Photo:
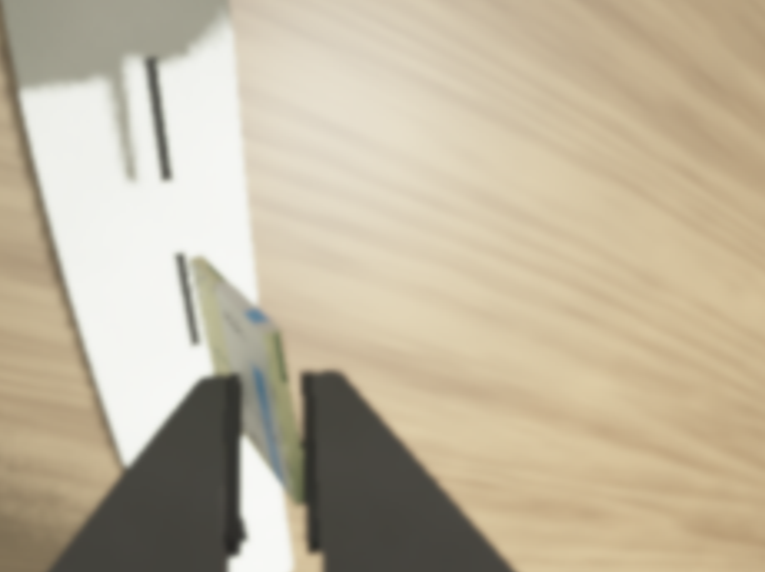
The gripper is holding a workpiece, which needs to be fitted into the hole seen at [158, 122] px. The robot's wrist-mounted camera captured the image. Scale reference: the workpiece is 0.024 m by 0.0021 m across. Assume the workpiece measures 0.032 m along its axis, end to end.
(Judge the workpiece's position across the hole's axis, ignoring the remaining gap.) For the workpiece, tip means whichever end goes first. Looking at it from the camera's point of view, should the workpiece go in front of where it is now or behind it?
front
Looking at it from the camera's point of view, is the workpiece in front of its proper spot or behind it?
behind
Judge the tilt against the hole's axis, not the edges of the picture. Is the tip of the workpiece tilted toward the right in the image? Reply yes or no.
no
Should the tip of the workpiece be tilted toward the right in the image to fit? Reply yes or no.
yes
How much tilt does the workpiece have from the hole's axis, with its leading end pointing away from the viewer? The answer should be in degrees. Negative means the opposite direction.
16
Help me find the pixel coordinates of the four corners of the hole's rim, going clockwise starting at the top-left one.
x=142, y=59, x=157, y=56, x=174, y=180, x=160, y=183
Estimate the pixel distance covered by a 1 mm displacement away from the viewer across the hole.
5.2
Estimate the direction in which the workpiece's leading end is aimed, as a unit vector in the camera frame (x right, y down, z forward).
[-0.50, -0.44, 0.74]
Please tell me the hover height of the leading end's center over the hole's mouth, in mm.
37.2 mm
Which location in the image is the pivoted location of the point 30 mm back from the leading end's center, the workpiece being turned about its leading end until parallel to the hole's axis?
x=237, y=481
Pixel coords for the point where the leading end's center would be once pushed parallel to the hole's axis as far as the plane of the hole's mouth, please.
x=190, y=206
